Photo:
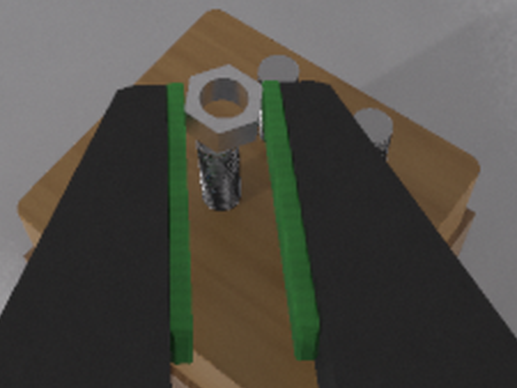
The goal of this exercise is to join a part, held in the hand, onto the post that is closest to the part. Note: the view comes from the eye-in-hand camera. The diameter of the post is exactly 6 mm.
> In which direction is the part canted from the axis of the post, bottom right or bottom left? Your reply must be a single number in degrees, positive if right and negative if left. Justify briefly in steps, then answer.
Bottom at (222, 119)
10 mm back along its center line: (225, 75)
If it were straight, that would be at (219, 76)
The difference has a component of 6.2 px right
At about 7.98 px/mm, that's 6.2 / 7.98 = 0.8 mm
Its top leans asin(0.8 / 10) = 5° that way, so its bottom points left
Final answer: -5

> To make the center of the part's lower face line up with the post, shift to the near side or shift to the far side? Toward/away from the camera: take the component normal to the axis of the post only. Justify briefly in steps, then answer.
Bottom at (222, 119), post at (217, 137)
Gap along the axis ≈ 2.7 mm
Pushed straight on, it lands at (223, 130)
Its miss has a component of 6.9 px to the far side
Scale that way ≈ 6.22 px/mm
Offset = 6.9 / 6.22 = 1.1 mm
Final answer: near side
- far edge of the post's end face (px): (216, 119)
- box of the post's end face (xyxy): [196, 119, 238, 156]
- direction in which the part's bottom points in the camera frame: [-0.01, 0.56, 0.83]
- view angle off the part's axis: 34°
